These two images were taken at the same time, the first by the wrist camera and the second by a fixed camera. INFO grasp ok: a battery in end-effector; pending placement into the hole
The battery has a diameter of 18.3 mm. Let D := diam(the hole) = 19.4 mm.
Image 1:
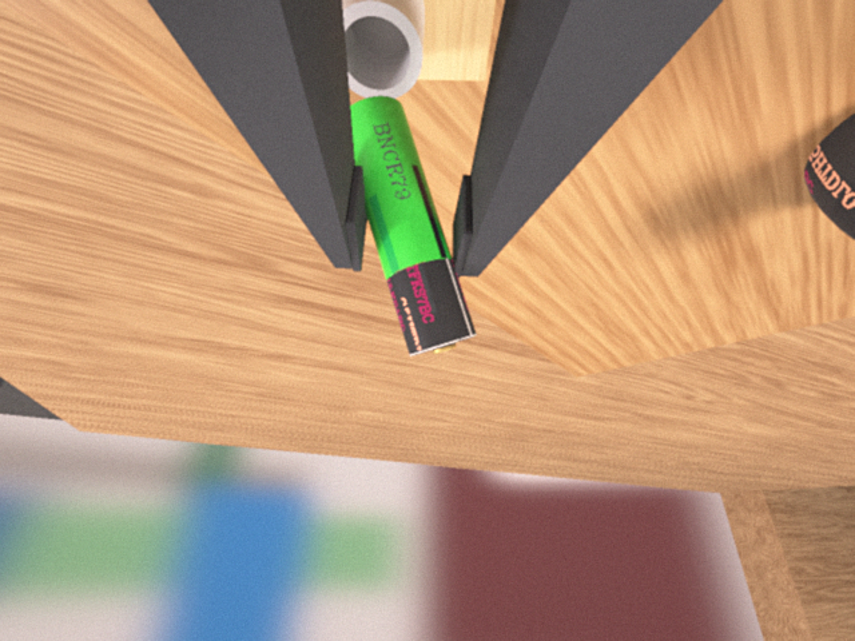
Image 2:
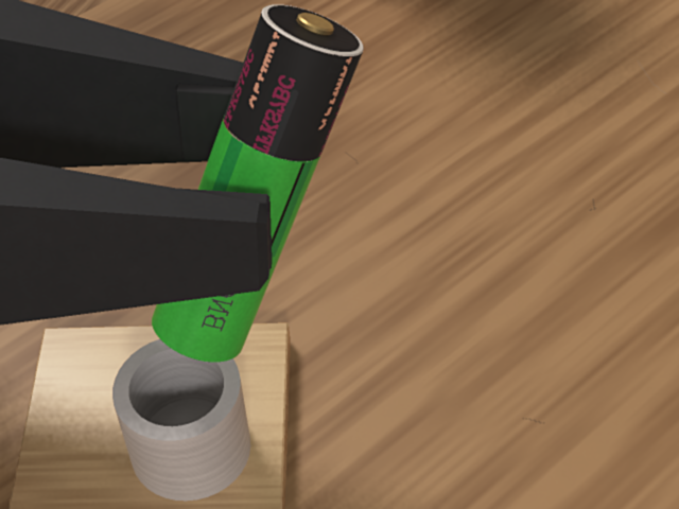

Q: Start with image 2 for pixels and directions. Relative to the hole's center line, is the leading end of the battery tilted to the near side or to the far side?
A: Near side
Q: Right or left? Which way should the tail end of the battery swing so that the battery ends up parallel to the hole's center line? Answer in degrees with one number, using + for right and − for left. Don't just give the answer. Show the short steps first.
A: Leading end at [197, 333]
50 mm back along its center line: [284, 105]
If it were straight, that would be at [158, 144]
The difference has a component of 135.7 px right
At about 5.97 px/mm, that's 135.7 / 5.97 = 22.7 mm
Its tail end leans asin(22.7 / 50) = 27° that way, so its leading end points left
=> -27
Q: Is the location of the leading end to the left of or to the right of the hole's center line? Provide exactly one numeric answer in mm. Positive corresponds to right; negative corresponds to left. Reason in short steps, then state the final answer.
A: Leading end at [197, 333], hole at [176, 386]
Gap along the axis ≈ 17.8 mm
Pushed straight in, it lands at [207, 387]
Its miss has a component of 30.5 px right
Scale that way ≈ 4.98 px/mm
Offset = 30.5 / 4.98 = 6.1 mm
=> 6.1
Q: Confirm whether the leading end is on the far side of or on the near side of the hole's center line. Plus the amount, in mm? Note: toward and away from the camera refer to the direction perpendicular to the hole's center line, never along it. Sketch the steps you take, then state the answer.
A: Image 2: leading end at [197, 333], hole at [176, 386]
Image 1: leading end at [371, 117], hole at [376, 55]
Let g be the gap along the axis, d the offset away from image 2's camera, and s the offset to the right in image 2
s ≈ 6.1 mm
In image 2 it looks 8.8 mm out along the axis: 0.59 g + 0.81 d - 0.02 s = 8.8
In image 1 it looks 14.2 mm out along the axis: 0.48 g - 0.43 d + 0.76 s = 14.2
Solving: g = 18.0 mm, d = -2.1 mm
=> 2.1 mm to the near side
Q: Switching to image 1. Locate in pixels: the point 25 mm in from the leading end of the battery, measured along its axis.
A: [398, 203]
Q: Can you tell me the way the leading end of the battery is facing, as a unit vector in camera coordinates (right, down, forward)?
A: [-0.30, -0.95, 0.07]
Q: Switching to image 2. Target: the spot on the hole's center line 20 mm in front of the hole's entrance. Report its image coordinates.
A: [162, 325]
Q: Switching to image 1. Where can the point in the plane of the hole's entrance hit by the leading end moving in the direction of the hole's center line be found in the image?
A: [376, 79]
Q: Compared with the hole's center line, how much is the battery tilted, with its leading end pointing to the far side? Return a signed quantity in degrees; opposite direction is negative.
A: -19
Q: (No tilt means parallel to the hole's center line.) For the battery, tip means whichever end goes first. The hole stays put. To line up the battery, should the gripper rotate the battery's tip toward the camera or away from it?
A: Rotate the tip 19° away from the camera.
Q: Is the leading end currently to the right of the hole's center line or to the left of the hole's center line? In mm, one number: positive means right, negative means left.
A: 1.2
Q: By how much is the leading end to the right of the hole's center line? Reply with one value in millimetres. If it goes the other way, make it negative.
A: 1.2
